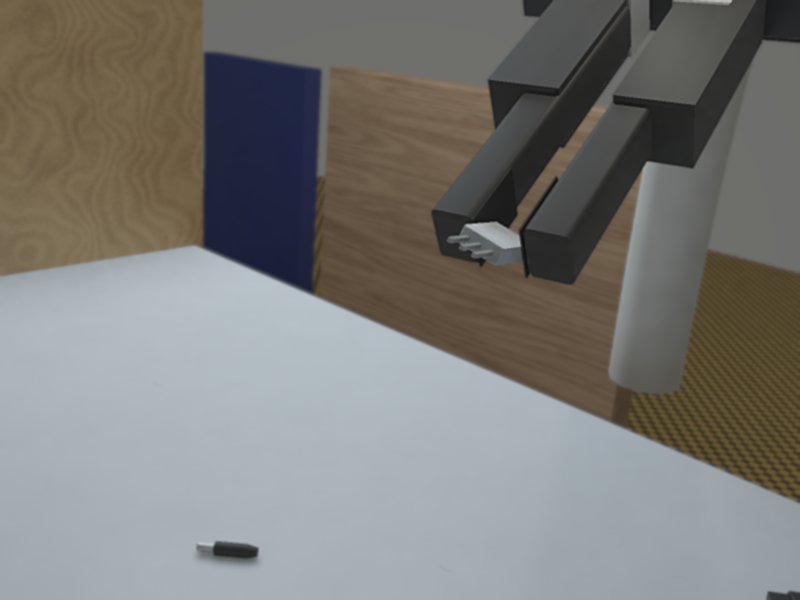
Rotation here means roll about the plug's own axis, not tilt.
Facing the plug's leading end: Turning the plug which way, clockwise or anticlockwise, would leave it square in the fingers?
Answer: anticlockwise
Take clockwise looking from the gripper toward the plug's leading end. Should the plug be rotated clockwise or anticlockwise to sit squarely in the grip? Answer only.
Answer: clockwise
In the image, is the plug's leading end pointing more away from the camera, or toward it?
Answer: toward
